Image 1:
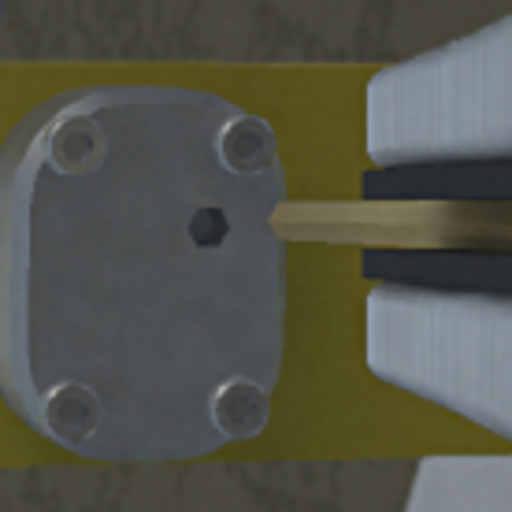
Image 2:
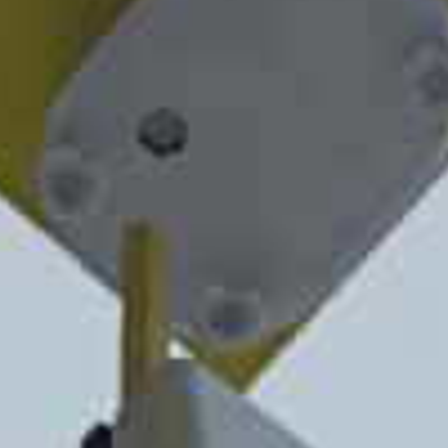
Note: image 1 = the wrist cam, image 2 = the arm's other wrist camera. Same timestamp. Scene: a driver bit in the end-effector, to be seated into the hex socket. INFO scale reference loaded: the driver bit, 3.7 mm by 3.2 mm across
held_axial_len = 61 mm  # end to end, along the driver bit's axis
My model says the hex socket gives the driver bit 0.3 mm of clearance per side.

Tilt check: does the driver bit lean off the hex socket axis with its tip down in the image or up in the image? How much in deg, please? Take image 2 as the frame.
up, 9°
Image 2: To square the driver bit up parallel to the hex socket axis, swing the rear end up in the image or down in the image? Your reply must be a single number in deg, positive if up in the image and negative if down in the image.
+9
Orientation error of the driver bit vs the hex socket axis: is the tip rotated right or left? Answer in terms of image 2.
left
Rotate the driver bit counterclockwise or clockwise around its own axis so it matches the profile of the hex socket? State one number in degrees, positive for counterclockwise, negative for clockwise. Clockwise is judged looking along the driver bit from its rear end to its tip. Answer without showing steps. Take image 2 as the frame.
0
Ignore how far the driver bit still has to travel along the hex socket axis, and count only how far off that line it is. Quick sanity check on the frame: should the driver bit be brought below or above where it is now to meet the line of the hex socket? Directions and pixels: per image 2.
Above
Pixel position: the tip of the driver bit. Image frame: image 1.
(288, 221)
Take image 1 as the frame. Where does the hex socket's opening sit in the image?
(208, 227)
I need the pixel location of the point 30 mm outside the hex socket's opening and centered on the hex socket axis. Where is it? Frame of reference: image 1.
(338, 258)
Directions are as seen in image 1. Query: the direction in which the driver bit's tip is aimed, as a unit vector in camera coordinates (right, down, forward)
[0.00, 0.00, 1.00]
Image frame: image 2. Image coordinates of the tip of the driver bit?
(143, 240)
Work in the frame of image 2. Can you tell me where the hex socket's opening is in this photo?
(162, 132)
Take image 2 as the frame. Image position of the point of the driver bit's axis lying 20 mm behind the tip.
(145, 356)
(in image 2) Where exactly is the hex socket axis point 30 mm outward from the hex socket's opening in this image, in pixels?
(141, 218)
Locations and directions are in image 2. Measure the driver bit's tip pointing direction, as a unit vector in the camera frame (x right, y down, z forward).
[0.02, -0.45, 0.89]
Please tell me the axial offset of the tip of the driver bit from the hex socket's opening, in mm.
23.7 mm
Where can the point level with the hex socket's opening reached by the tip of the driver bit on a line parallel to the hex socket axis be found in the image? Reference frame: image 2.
(160, 171)
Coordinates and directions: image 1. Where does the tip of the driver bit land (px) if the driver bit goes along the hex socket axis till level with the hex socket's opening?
(190, 200)
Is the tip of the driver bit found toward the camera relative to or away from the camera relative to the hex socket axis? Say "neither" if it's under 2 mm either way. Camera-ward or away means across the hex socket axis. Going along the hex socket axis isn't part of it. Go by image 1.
toward
